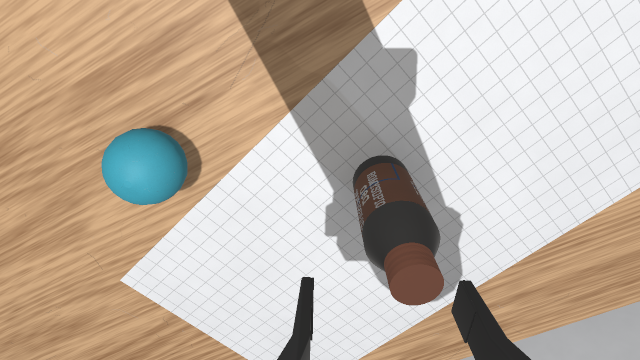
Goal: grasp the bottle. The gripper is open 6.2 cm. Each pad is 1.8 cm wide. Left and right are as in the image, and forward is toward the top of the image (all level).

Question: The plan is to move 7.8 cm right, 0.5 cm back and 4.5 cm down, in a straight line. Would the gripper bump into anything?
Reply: Yes.

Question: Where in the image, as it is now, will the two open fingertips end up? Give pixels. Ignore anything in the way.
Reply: (454, 239) and (564, 241)

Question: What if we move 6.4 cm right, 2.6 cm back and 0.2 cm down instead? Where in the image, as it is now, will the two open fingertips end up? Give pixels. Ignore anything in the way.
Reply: (448, 330) and (577, 332)

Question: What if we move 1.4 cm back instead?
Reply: (313, 316) and (449, 318)

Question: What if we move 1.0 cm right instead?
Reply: (336, 293) and (477, 296)

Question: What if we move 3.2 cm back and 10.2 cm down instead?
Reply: (316, 222) and (399, 224)
